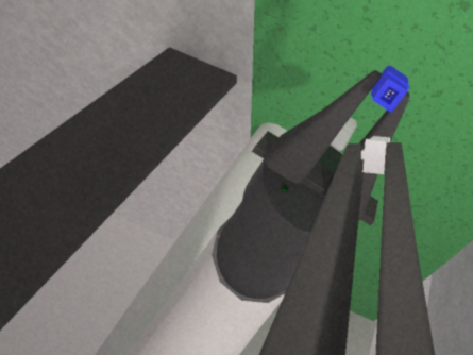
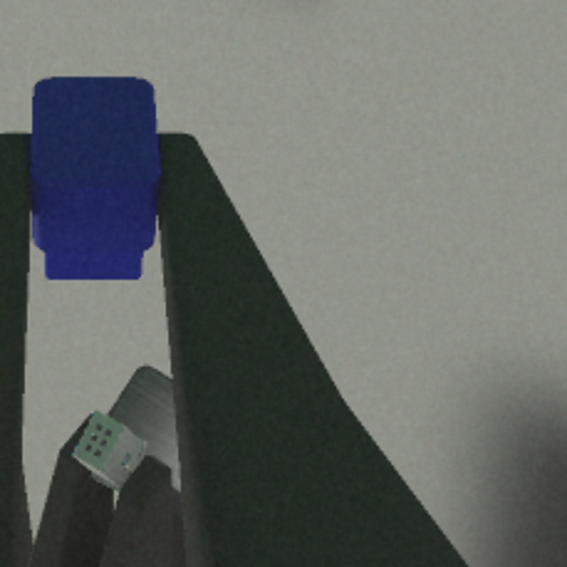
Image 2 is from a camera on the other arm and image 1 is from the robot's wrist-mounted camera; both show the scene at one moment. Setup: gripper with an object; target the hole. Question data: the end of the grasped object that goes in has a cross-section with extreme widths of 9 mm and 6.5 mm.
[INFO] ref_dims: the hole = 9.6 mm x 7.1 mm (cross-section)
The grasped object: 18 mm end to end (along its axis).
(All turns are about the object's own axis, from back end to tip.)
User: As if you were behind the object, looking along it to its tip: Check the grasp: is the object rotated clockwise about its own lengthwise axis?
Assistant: yes
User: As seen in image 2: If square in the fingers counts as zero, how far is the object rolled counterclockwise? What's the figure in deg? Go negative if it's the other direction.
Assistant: 6
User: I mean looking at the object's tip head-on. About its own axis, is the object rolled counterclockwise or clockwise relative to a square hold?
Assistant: counterclockwise
